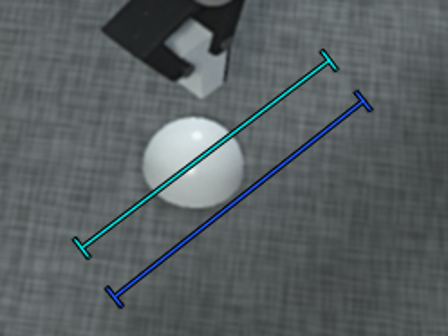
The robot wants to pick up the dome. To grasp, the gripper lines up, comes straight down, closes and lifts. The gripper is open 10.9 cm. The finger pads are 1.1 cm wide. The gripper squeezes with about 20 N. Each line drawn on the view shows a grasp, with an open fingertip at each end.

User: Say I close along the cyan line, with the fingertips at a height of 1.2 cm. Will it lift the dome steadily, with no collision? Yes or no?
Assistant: No
